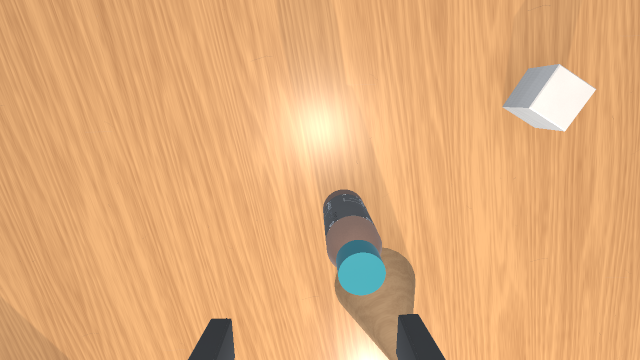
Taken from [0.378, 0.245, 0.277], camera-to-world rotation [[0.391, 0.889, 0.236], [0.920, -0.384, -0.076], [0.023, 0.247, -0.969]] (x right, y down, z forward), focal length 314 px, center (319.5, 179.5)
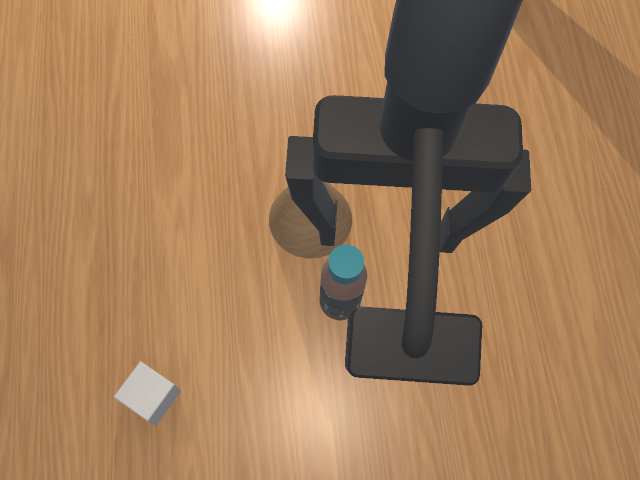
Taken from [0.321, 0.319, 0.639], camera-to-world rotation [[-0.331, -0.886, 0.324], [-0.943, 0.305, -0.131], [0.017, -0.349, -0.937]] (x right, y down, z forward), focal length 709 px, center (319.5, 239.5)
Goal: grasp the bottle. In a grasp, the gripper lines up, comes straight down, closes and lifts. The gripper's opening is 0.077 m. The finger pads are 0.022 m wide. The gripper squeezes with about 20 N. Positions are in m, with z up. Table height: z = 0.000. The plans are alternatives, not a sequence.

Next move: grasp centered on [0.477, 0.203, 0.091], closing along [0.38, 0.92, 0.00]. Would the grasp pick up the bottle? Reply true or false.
false

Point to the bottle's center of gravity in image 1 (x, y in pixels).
[349, 231]

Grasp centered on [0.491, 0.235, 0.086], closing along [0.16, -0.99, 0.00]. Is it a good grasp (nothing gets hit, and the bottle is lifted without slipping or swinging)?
Yes.

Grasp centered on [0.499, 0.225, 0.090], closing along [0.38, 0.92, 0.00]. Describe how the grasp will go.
It slips out as the fingers close.

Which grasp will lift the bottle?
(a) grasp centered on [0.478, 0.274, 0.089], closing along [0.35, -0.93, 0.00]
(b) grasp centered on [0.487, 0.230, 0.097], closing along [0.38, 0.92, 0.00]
(b)

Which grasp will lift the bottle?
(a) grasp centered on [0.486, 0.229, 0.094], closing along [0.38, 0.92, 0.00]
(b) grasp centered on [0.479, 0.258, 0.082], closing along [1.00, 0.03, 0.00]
(a)

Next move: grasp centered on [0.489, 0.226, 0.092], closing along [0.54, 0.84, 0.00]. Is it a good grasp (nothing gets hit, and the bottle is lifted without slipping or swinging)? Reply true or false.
true

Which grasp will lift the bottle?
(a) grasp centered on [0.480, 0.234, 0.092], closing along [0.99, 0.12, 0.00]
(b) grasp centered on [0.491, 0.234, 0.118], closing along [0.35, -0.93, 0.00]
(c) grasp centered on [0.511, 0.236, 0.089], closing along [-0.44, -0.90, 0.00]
(a)

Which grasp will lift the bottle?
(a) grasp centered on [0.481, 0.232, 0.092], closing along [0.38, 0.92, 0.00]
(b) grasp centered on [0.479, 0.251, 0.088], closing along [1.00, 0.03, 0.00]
(a)
